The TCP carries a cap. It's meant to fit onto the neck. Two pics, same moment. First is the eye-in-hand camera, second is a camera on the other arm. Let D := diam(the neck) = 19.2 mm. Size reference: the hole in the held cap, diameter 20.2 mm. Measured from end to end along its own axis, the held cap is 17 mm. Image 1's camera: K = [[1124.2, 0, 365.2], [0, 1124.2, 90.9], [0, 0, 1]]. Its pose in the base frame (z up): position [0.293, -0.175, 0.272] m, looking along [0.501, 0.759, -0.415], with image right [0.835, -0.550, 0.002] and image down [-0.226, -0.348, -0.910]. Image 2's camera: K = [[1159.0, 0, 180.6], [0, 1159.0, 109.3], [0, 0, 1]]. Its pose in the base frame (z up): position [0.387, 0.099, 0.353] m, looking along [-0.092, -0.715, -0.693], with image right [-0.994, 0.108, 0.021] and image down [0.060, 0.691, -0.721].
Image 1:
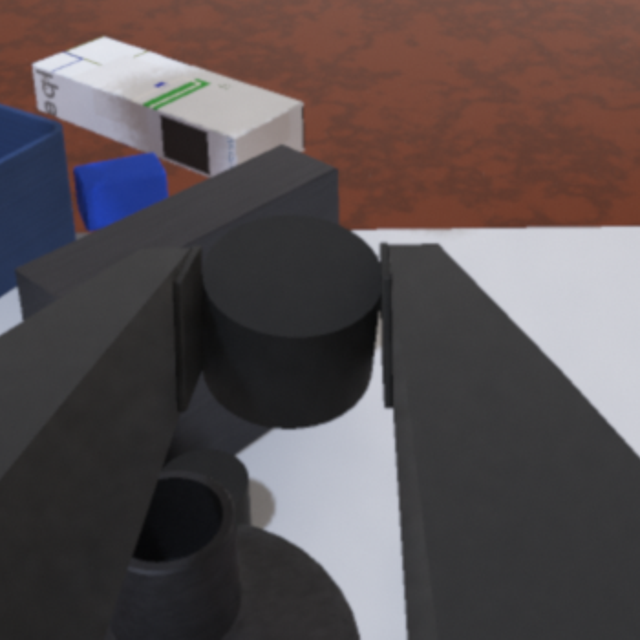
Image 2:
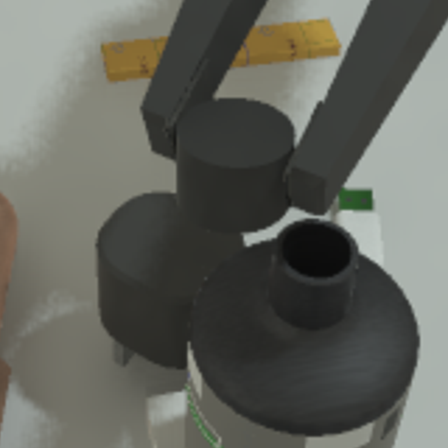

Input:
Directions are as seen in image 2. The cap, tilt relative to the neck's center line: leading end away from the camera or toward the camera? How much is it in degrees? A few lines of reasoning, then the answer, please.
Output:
If it were straight, the cap would be seen about 42° from end-on
It's seen about 51° from end-on
Its top leans 51 - 42 = 9° away from the camera, so its leading end points toward the camera
=> Toward, 9°
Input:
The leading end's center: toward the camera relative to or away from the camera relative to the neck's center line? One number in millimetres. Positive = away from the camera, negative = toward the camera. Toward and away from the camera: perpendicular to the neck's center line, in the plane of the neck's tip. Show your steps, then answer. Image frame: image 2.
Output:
Image 2: leading end at (232, 197), neck at (316, 250)
Image 1: leading end at (287, 363), neck at (166, 518)
Let g be the gap along the axis, d the offset away from image 2's camera, and s the offset to the right in image 2
s ≈ -19.2 mm
In image 2 it looks 7.9 mm out along the axis: 0.64 g + 0.77 d + 0.04 s = 7.9
In image 1 it looks 17.7 mm out along the axis: 0.71 g - 0.7 d - 0.07 s = 17.7
Solving: g = 18.8 mm, d = -4.3 mm
=> -4.3
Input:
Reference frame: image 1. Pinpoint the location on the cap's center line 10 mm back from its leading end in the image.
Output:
(291, 311)
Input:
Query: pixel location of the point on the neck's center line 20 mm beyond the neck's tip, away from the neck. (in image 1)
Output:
(156, 405)
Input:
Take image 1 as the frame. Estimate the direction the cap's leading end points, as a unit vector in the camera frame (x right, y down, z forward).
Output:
[-0.08, 0.84, 0.53]
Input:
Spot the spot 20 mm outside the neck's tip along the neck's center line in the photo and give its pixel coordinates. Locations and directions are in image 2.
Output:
(326, 189)
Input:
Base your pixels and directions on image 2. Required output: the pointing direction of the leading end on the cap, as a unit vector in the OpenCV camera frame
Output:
[-0.01, 0.82, 0.57]
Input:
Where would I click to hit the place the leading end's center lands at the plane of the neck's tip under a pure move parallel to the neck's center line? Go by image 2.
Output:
(228, 254)
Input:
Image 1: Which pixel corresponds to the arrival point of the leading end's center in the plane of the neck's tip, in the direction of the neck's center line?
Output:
(291, 465)
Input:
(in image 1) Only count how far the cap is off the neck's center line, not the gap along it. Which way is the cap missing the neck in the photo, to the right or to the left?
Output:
It's missing it to the right.
